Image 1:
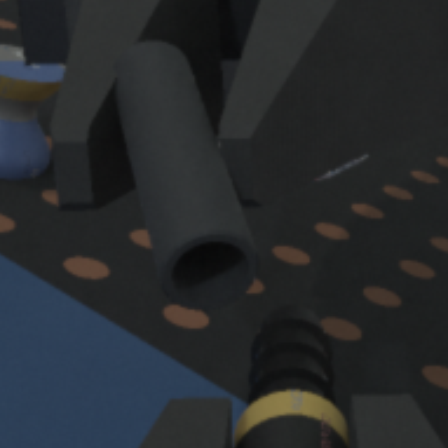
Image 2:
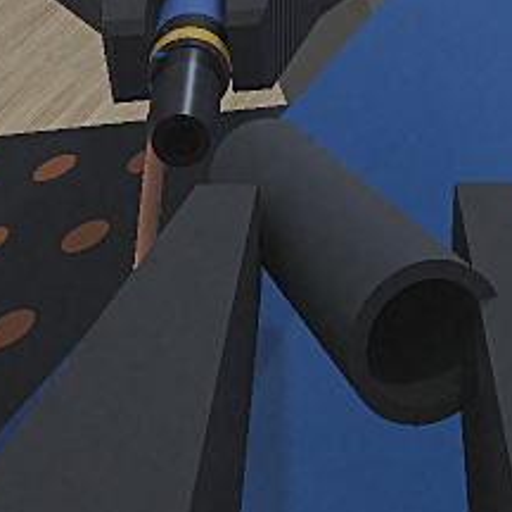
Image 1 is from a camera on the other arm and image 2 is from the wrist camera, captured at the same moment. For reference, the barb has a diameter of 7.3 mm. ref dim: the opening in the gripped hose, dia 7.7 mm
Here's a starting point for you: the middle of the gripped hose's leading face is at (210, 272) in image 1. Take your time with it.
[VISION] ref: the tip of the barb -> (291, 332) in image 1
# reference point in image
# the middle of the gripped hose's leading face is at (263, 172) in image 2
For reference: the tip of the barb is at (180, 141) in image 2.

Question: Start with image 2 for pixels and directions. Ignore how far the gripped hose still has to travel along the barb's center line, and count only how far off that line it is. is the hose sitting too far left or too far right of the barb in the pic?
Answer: too far right
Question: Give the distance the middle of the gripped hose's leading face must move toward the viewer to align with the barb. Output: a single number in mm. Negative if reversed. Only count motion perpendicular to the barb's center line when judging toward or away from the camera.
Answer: -1.9
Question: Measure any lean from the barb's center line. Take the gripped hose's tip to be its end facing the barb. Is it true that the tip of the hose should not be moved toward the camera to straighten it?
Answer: No
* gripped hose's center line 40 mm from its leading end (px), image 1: (152, 79)
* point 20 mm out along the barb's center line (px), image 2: (167, 247)
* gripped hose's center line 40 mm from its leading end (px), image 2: (422, 336)
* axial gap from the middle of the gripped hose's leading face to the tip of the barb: 10.2 mm
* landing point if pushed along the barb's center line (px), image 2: (262, 124)
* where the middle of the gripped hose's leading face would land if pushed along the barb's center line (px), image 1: (203, 324)
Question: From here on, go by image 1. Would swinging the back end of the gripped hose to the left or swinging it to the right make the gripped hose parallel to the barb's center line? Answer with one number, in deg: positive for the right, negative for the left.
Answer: 15
